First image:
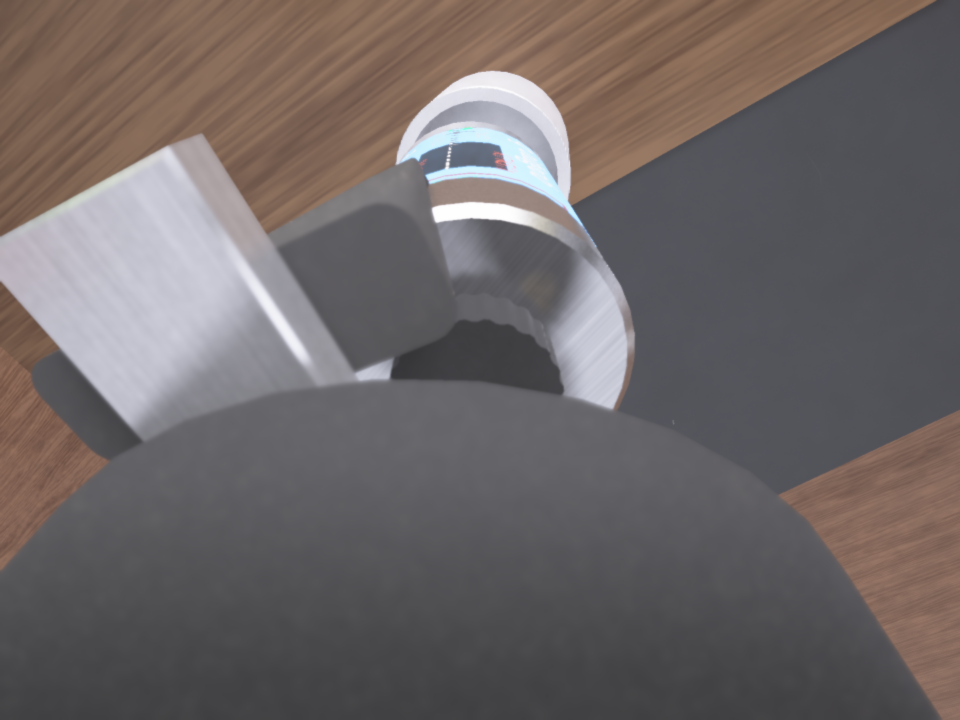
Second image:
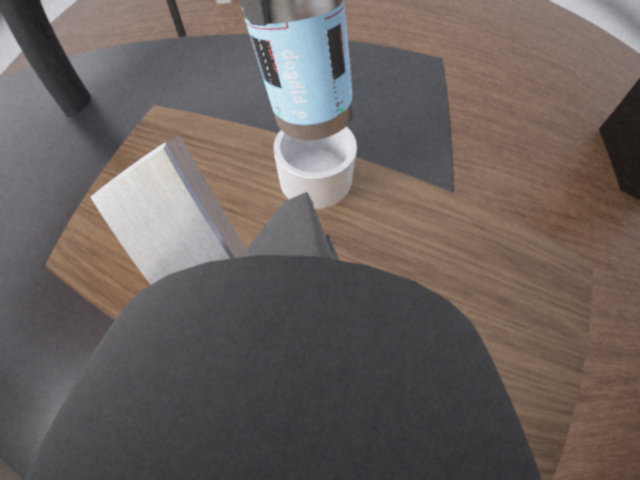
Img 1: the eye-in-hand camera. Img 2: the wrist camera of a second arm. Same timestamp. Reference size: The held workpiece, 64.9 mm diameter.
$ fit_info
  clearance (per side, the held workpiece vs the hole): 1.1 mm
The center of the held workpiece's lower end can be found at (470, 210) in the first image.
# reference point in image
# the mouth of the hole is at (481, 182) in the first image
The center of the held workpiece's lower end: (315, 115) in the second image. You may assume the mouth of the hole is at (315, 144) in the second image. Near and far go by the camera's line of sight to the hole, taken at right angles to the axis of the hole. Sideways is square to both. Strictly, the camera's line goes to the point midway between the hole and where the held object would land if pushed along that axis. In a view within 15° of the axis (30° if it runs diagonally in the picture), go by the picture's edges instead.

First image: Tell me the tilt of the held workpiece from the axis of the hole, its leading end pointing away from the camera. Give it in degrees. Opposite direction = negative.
6
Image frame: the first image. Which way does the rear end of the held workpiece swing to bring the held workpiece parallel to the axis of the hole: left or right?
Left
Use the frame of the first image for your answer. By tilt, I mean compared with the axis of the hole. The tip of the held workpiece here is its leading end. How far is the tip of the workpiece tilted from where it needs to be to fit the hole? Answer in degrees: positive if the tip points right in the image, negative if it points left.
-6°
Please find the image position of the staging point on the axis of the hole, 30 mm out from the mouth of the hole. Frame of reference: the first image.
(473, 202)
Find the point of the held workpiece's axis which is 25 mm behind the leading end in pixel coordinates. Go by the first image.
(471, 227)
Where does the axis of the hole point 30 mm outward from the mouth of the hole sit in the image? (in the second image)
(314, 122)
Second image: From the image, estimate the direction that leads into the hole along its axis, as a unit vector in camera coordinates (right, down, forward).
[0.02, 0.38, 0.92]
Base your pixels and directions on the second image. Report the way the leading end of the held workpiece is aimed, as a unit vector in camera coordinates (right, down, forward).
[0.15, 0.44, 0.89]
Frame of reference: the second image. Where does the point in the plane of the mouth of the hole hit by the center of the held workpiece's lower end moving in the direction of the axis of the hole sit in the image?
(315, 144)
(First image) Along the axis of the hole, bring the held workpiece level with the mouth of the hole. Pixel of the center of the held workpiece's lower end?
(481, 184)
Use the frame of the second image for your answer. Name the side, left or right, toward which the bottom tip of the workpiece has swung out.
right
